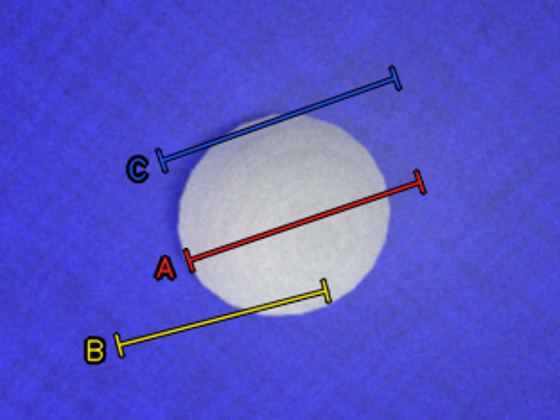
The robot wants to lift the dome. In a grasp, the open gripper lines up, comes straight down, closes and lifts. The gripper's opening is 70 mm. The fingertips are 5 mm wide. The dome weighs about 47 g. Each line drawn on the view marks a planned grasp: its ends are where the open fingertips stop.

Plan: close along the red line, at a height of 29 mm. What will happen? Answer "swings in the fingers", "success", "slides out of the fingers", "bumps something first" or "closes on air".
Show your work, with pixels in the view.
Open fingertips: (189, 260) and (420, 182)
Way in: clear.
The fingers overlap it by 5 mm from their tips.
They meet a corner or a slope.
That's too steep for friction to hold.
Answer: slides out of the fingers
